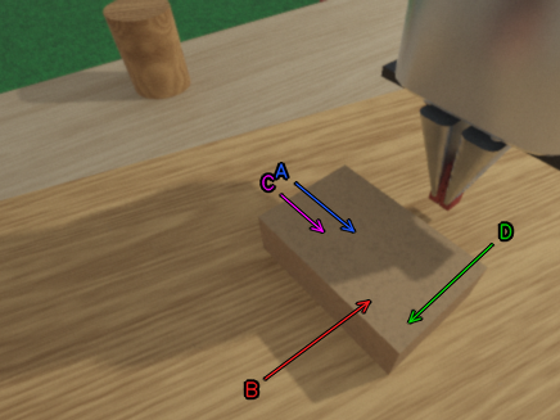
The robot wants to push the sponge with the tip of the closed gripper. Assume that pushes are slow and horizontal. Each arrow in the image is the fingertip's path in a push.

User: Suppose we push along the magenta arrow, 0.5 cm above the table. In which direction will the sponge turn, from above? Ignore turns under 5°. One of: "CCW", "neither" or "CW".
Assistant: neither
